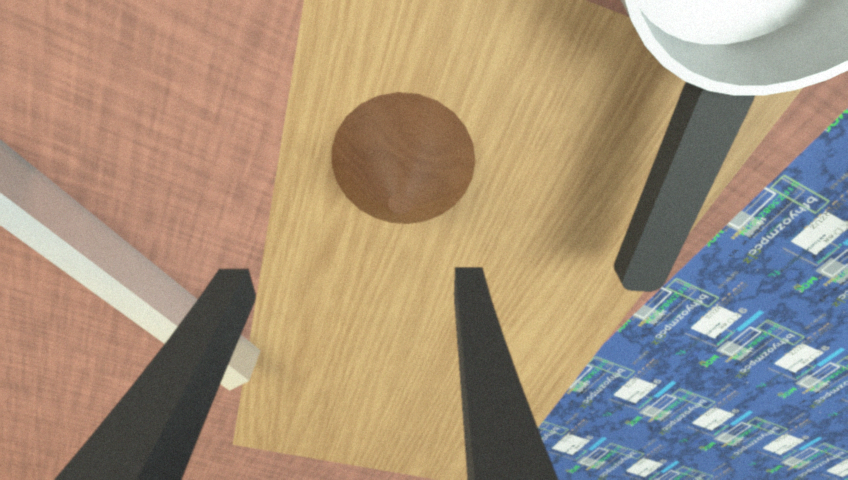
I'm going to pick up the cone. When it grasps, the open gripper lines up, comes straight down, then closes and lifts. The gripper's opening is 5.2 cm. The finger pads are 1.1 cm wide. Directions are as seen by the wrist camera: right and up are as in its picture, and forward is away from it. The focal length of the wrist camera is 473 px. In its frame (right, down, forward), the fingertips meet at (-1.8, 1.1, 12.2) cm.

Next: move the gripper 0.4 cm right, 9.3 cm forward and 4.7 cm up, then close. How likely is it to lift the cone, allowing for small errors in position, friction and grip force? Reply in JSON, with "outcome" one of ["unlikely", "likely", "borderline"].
{"outcome": "unlikely"}

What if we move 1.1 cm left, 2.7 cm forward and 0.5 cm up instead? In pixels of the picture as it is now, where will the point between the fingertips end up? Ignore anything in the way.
(330, 256)

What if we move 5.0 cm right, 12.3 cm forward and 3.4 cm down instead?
(485, 326)
